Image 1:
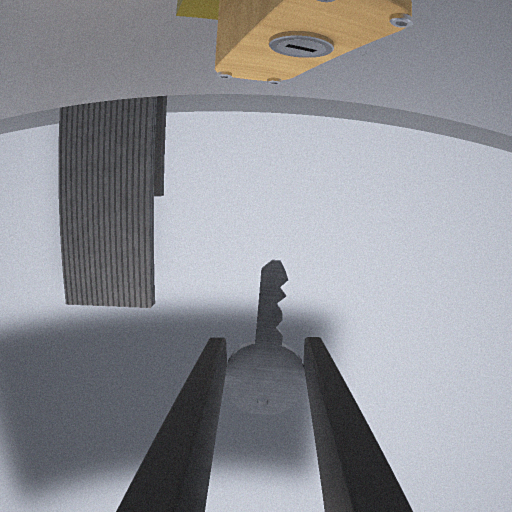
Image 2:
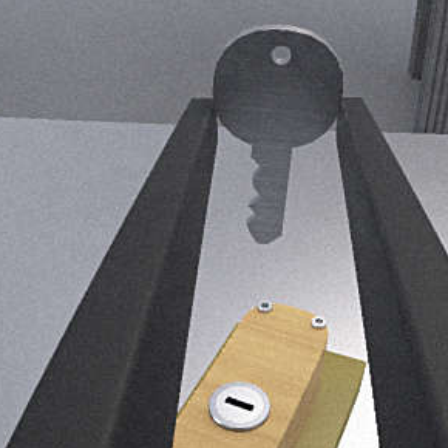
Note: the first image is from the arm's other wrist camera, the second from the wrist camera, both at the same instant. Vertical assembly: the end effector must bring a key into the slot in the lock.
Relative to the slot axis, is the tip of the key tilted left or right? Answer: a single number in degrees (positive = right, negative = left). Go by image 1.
2
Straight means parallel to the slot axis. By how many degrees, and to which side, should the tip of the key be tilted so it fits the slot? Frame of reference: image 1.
2° to the left
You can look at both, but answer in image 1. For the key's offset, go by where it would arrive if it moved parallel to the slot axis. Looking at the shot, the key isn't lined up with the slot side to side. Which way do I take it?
Right
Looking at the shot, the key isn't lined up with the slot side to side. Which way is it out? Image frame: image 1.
Left
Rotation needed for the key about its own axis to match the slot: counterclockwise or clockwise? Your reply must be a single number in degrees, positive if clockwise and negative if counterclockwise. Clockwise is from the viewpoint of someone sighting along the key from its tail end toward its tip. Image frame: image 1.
21
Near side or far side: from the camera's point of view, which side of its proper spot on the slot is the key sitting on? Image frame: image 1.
Near side
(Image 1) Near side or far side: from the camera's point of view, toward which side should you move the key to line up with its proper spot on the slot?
Far side
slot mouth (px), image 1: (301, 48)
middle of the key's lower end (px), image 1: (276, 260)
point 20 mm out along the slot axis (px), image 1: (298, 108)
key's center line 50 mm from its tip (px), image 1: (262, 403)
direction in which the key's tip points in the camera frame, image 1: [0.08, -0.93, -0.37]
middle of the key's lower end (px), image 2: (262, 241)
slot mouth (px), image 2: (239, 404)
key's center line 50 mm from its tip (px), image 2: (282, 43)
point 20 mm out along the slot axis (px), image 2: (241, 363)
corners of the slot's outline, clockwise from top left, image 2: (227, 396), (255, 405), (251, 412), (223, 402)
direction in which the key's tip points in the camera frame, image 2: [-0.08, 0.89, 0.44]
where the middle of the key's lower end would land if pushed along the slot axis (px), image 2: (252, 409)
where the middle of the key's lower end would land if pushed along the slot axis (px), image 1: (288, 45)
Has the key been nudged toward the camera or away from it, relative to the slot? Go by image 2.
Toward it
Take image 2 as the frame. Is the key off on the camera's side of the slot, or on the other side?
the camera's side
